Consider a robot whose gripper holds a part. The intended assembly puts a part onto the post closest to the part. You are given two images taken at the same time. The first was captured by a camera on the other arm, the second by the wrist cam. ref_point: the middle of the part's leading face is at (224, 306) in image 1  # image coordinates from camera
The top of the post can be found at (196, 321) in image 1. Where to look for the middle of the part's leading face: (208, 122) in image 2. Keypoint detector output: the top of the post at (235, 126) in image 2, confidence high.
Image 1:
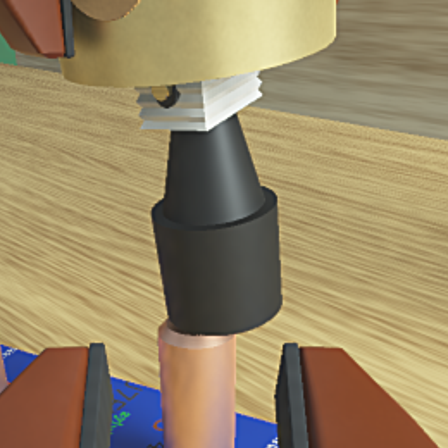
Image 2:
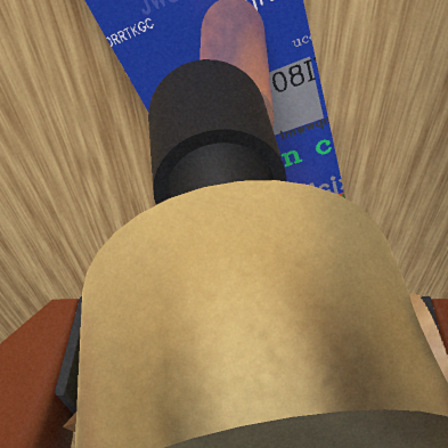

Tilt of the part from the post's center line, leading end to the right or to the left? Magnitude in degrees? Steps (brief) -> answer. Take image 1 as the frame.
Leading end at (224, 306)
50 mm back along its center line: (196, 47)
If it were straight, that would be at (225, 41)
The difference has a component of 29.6 px to the left
At about 5.79 px/mm, that's 29.6 / 5.79 = 5.1 mm
Its rear end leans asin(5.1 / 50) = 6° that way, so its leading end points to the right
Answer: 6 degrees right
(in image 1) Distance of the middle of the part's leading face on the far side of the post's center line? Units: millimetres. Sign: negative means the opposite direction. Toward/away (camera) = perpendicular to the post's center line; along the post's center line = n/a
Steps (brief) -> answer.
Image 1: leading end at (224, 306), post at (196, 321)
Image 2: leading end at (208, 122), post at (235, 126)
Let g be the gap along the axis, d the offset away from image 1's camera, and s the offset to the right in image 1
s ≈ 6.0 mm
In image 1 it looks 3.1 mm out along the axis: 0.9 g + 0.43 d - 0.01 s = 3.1
In image 2 it looks -5.8 mm across the axis (right is positive): -0.66 d - 0.75 s = -5.8
Solving: g = 2.6 mm, d = 2.0 mm
Answer: 2.0
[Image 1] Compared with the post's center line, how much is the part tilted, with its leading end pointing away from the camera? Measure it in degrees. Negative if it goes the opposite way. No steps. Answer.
4
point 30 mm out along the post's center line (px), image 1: (193, 178)
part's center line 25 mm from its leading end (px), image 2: (222, 201)
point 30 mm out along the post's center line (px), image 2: (238, 220)
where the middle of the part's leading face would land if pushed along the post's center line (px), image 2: (208, 115)
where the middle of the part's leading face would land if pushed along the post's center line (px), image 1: (224, 317)
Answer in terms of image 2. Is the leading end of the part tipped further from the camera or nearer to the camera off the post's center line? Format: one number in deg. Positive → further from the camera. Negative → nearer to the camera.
-1
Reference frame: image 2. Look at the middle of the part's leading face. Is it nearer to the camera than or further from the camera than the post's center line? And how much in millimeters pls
2.2 mm nearer
